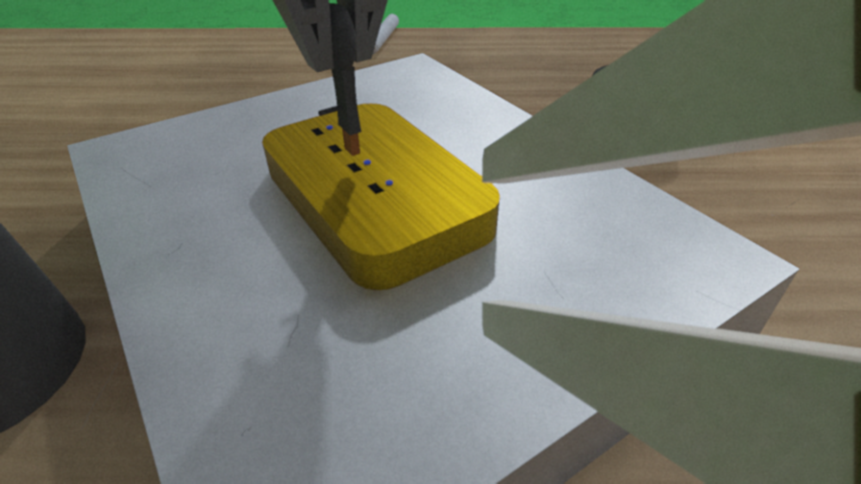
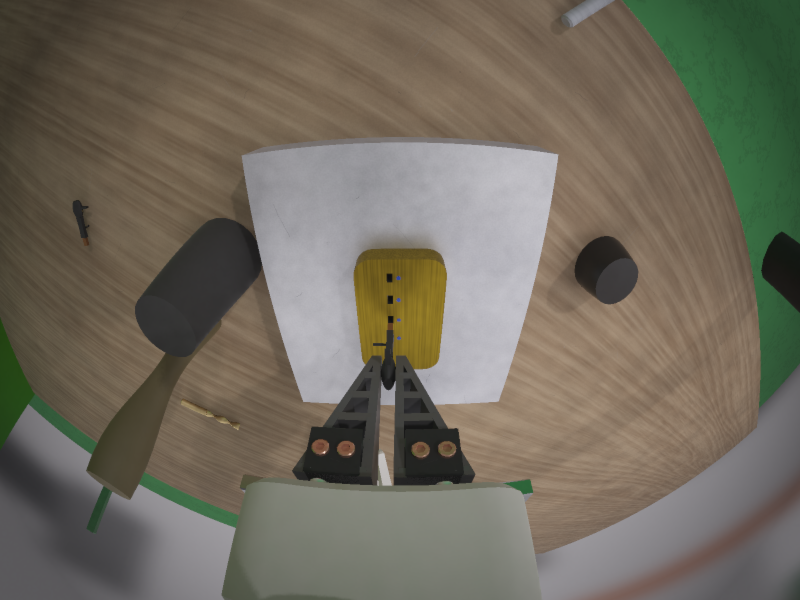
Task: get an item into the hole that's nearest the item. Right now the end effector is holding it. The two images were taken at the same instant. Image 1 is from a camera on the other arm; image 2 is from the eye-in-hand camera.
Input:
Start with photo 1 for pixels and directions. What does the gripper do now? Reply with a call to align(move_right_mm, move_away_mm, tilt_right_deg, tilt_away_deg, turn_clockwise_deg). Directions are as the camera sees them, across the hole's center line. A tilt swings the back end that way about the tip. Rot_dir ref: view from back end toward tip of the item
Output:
align(0.0, 0.0, 0, 0, 0)
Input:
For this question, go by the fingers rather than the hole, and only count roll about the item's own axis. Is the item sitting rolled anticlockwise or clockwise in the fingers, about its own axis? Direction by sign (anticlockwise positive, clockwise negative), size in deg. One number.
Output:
0
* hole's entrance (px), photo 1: (354, 167)
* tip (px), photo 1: (352, 151)
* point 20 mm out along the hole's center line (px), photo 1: (346, 102)
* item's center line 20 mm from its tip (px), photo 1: (344, 83)
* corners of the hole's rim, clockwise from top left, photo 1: (345, 165), (354, 162), (362, 169), (353, 173)
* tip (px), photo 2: (390, 326)
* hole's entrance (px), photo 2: (390, 319)
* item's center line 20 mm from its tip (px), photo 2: (389, 353)
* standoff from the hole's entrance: 5.3 mm
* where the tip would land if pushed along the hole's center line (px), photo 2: (390, 319)
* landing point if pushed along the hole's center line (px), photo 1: (354, 167)
